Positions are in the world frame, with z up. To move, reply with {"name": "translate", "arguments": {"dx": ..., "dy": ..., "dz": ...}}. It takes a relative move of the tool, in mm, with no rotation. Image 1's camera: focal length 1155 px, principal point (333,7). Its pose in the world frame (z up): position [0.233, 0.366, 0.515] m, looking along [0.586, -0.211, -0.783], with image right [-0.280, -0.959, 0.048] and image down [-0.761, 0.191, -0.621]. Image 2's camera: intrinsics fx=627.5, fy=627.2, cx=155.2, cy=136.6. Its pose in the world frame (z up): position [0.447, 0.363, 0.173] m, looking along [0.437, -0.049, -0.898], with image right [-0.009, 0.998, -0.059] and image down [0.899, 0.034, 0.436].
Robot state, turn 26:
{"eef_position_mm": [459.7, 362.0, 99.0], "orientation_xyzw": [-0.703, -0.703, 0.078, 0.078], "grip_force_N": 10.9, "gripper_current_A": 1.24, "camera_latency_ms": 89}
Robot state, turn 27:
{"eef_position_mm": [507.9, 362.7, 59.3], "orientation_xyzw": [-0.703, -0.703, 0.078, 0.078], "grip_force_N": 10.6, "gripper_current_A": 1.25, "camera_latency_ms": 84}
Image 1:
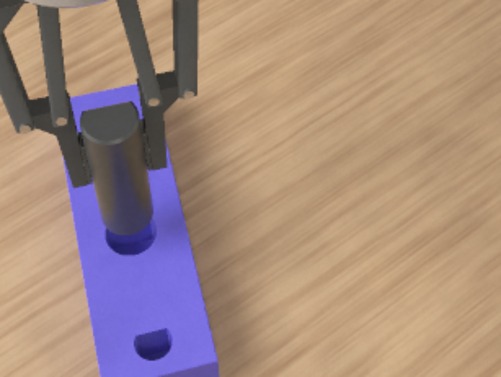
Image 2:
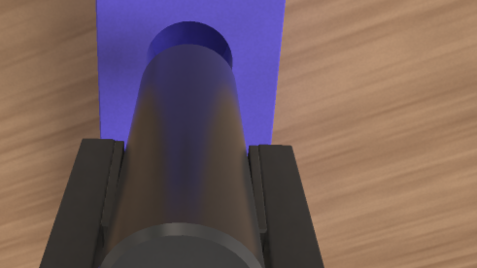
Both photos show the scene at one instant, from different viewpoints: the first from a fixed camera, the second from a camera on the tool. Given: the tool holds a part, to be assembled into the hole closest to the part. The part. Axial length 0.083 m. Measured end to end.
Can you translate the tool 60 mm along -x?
{"name": "translate", "arguments": {"dx": -60.0, "dy": 0.0, "dz": 0.0}}
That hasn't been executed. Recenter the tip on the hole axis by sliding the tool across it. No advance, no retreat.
{"name": "translate", "arguments": {"dx": 0.0, "dy": 0.0, "dz": 0.0}}
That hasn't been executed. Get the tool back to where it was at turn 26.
{"name": "translate", "arguments": {"dx": -48.2, "dy": -0.7, "dz": 39.7}}
